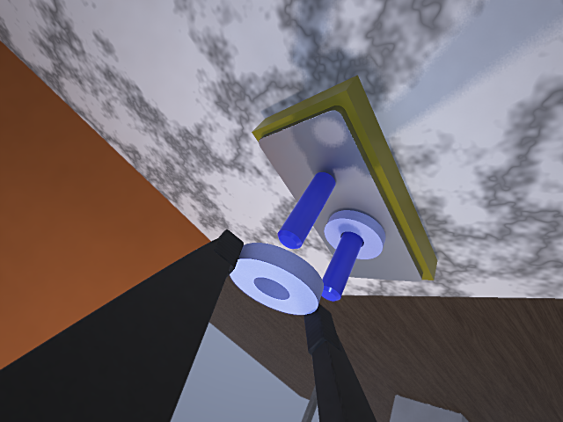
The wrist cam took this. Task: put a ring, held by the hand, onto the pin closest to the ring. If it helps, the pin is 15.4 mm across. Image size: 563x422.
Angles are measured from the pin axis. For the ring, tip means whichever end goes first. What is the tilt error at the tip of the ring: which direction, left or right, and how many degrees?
Left, 5°
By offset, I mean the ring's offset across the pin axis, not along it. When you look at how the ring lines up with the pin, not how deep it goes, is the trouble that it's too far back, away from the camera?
No
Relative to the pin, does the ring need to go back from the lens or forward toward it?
Back from the lens, 14 mm.
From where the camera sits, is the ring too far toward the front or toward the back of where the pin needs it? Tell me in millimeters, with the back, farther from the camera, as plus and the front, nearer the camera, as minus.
-14 mm
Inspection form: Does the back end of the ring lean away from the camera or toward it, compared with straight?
The back end leans 2° toward the camera.
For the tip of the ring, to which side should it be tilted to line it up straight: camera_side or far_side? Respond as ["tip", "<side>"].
["tip", "camera_side"]
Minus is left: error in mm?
4 mm
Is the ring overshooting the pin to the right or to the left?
right
